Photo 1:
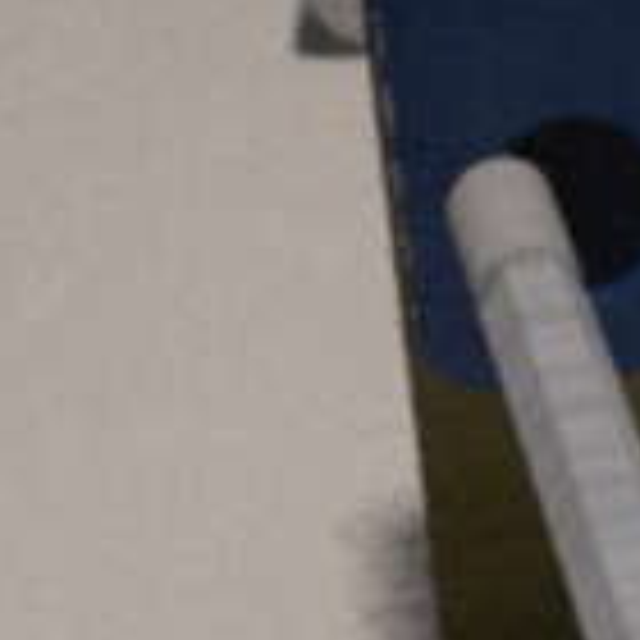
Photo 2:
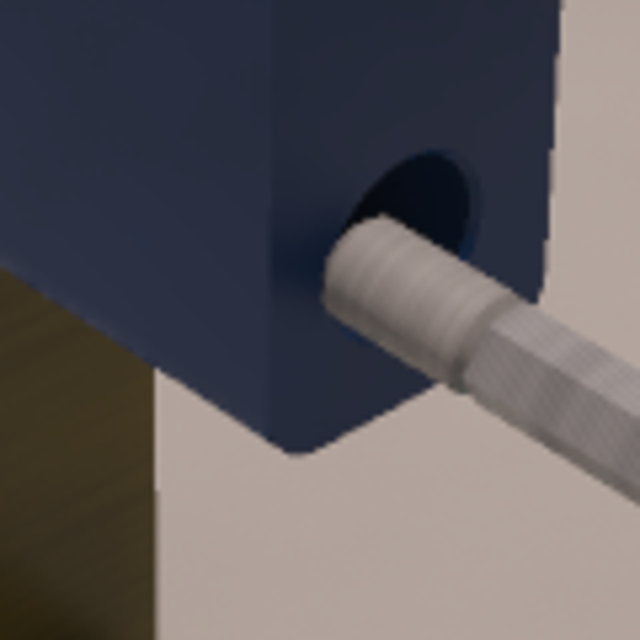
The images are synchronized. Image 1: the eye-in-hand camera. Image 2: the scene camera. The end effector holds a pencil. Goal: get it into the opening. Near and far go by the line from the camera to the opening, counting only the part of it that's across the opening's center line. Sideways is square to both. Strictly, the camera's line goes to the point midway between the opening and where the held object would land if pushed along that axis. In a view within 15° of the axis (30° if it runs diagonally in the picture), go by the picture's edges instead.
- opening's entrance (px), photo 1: (578, 211)
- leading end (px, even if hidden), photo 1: (497, 199)
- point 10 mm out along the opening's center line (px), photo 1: (592, 274)
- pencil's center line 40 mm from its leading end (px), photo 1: (609, 524)
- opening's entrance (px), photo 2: (406, 247)
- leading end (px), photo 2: (350, 260)
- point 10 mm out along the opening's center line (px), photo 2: (506, 306)
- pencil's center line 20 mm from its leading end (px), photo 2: (572, 396)
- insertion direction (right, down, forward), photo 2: [-0.63, -0.40, 0.67]
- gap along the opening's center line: 0.6 mm
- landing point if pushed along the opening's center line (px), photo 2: (344, 257)
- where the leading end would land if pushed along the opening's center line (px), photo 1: (496, 196)
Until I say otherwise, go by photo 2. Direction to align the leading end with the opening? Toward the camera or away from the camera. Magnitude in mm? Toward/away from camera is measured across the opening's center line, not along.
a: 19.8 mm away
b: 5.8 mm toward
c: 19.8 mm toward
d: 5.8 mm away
d
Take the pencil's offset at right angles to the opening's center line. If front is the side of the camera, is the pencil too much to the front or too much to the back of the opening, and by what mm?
Too much to the front, 5.8 mm.
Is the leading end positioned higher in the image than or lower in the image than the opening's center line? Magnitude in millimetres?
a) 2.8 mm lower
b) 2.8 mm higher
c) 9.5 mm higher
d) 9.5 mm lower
a
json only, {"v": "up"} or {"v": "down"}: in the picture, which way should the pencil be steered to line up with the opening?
{"v": "up"}
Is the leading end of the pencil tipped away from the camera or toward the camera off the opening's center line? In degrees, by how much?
toward, 8°
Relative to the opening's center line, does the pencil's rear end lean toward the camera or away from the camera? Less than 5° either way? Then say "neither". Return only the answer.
away
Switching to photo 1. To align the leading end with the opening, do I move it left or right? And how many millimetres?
right, 5.9 mm
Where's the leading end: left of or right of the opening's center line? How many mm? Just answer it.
left, 5.9 mm
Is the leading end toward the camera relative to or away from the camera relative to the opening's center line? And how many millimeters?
toward, 2.6 mm
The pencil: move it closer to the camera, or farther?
Farther
